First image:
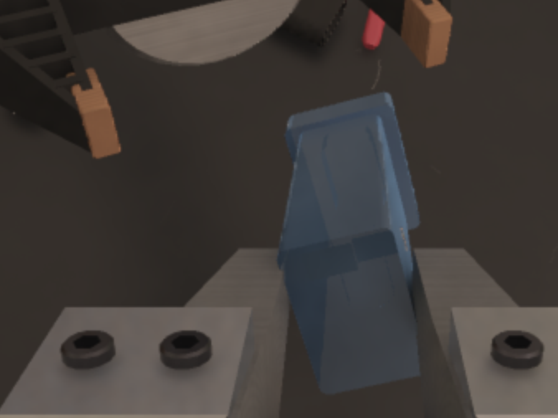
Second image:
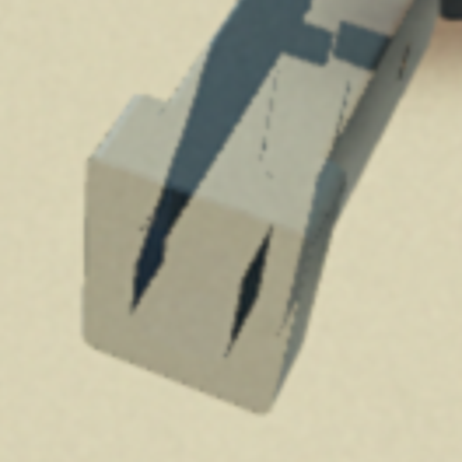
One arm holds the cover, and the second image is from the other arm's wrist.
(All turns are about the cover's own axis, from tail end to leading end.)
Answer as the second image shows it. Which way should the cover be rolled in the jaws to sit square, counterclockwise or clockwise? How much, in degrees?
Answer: counterclockwise, 14 deg
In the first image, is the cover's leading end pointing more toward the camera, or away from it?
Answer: away
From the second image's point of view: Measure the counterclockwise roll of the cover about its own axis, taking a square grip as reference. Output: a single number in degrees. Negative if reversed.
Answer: -14
